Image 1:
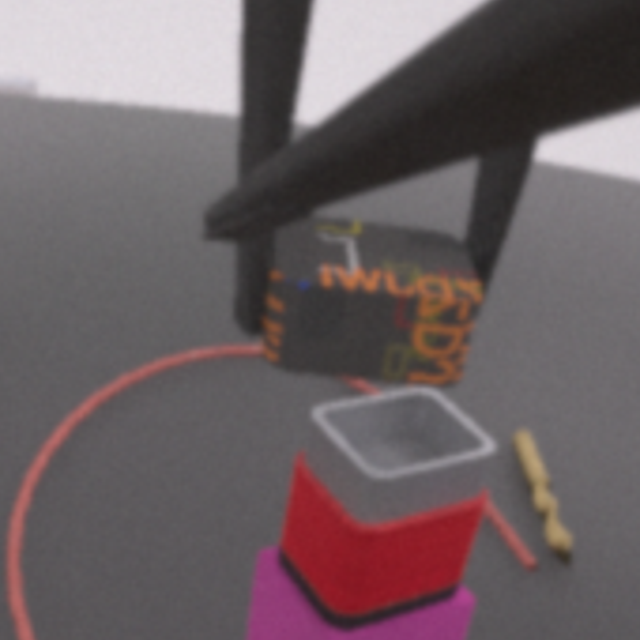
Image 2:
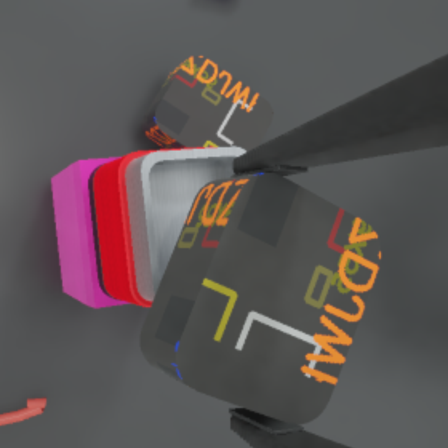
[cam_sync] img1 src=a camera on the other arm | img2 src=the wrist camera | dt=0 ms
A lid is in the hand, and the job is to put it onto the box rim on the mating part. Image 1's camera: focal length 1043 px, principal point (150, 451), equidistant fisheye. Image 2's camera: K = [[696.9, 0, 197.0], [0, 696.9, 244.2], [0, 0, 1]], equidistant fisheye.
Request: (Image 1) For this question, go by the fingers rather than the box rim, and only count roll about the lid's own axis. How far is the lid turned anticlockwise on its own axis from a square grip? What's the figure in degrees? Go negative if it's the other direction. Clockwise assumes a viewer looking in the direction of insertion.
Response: -22
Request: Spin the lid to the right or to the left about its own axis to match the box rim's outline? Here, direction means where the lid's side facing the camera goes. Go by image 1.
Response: Right
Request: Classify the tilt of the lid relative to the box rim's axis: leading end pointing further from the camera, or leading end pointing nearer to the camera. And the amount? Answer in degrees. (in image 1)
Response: Further, 1°
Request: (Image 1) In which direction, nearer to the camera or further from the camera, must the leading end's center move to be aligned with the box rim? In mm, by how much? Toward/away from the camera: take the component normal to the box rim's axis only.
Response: Further, 6.9 mm
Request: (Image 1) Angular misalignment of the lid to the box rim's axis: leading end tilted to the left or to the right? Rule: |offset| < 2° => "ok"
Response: ok
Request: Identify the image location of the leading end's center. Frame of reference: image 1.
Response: (359, 339)
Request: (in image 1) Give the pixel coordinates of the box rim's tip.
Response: (404, 429)
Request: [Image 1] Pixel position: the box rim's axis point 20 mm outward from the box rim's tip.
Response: (420, 359)
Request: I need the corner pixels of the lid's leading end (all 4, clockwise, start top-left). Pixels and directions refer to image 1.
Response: (263, 293), (444, 313), (466, 392), (260, 370)
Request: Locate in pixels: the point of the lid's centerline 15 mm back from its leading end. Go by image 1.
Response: (369, 281)
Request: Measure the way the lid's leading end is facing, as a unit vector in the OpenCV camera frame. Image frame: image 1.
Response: [-0.05, 0.81, 0.58]
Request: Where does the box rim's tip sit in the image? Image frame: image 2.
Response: (204, 224)
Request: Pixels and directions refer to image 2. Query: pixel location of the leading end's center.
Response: (238, 293)
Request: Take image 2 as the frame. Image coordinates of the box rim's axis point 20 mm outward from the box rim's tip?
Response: (238, 222)
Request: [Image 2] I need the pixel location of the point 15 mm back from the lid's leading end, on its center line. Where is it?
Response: (270, 299)
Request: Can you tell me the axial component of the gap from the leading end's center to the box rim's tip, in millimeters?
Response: 25.2 mm
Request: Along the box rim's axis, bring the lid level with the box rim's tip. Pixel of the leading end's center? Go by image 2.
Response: (195, 286)
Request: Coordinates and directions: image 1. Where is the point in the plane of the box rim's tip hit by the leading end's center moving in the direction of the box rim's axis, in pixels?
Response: (341, 430)
